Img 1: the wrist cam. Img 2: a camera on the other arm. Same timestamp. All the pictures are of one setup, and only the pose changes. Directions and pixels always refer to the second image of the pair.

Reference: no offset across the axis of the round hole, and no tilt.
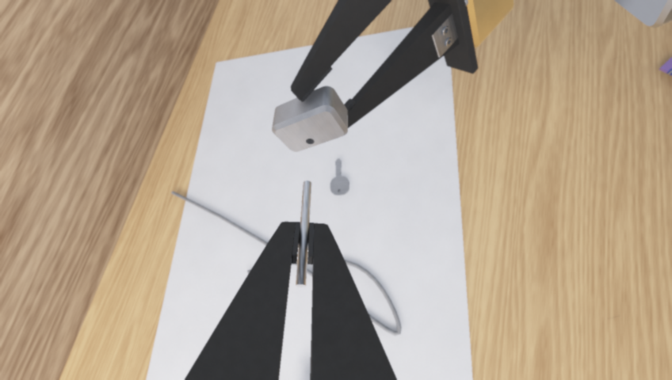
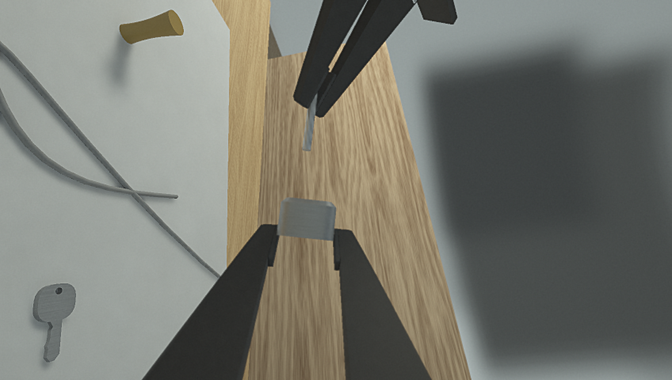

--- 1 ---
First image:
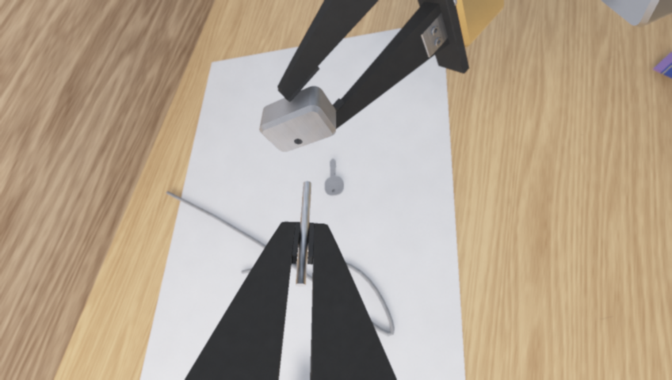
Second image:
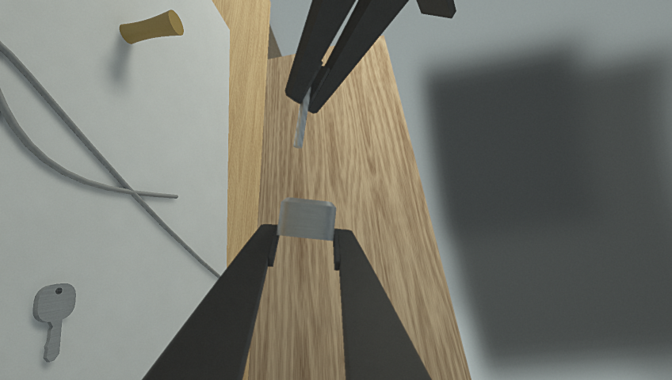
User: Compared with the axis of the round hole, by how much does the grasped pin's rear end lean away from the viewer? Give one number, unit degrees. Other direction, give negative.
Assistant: -1
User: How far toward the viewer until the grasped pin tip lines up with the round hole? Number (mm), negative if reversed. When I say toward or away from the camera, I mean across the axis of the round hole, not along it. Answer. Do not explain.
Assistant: -4.7
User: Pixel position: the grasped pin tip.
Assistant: (297, 147)
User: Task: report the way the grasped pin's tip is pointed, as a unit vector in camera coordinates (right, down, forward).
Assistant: [-0.13, 0.98, -0.15]

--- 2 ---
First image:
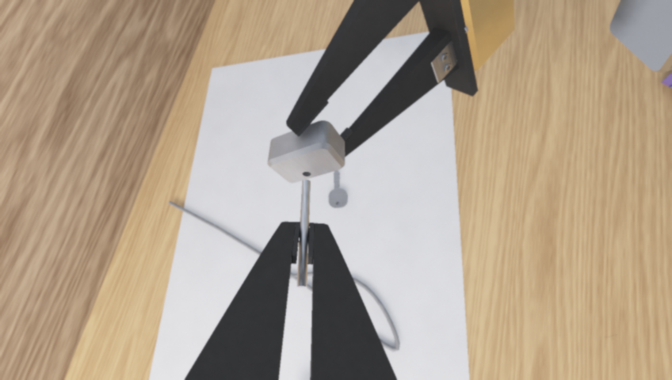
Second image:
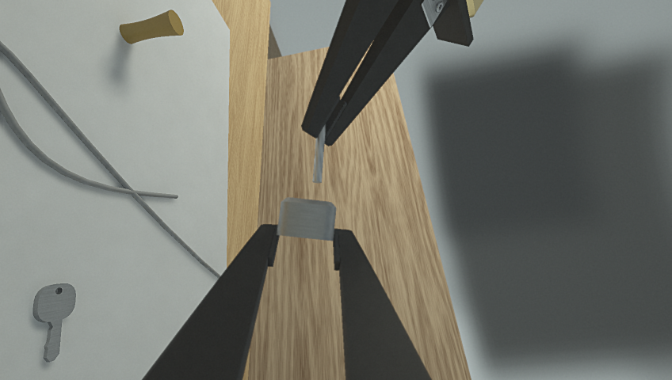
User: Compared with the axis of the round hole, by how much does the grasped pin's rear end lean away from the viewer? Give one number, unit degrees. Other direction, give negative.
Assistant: 1
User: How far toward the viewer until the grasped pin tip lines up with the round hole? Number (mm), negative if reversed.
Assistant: -5.4
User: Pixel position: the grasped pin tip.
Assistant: (317, 182)
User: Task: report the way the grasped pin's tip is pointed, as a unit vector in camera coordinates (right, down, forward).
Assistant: [-0.06, 0.98, -0.18]
